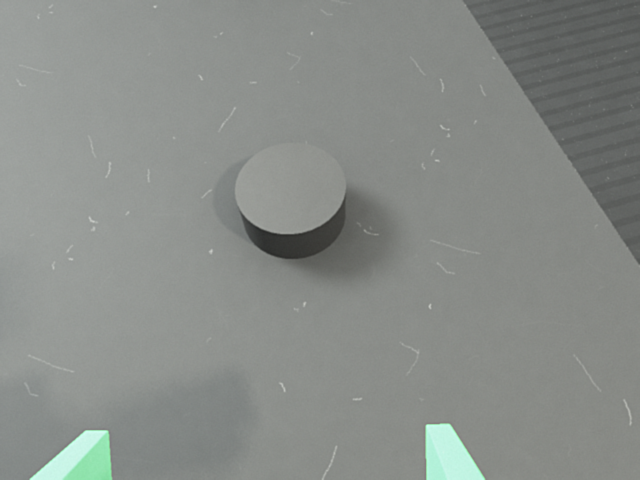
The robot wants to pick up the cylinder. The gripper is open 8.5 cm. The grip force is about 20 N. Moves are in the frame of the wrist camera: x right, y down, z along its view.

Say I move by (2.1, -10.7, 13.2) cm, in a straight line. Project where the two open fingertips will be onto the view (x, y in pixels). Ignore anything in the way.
(249, 153) and (416, 148)

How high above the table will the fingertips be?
4.6 cm

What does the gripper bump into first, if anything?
Nothing
